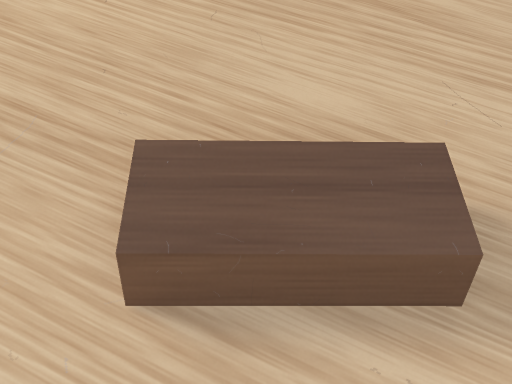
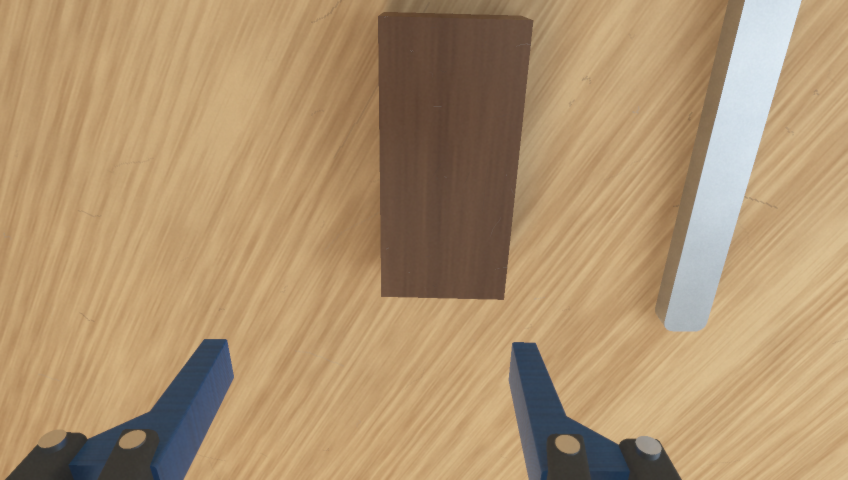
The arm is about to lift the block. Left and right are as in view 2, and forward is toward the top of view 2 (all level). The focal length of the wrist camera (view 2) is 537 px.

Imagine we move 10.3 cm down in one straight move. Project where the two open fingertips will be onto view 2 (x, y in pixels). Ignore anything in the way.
[310, 205] and [477, 207]

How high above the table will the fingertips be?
1.9 cm

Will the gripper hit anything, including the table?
Yes
